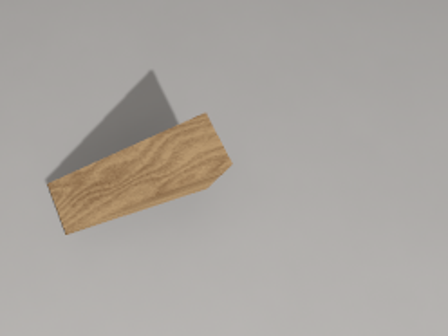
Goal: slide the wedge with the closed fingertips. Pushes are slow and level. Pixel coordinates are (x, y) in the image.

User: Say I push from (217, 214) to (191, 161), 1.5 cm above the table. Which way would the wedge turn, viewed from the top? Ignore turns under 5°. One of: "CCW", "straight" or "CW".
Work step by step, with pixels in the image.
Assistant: In the image, it goes mostly up.
The center of mass is at (152, 172).
The push's line passes right of the center of mass.
Pushing up, right of the center of mass, turns it counterclockwise.
Answer: CCW
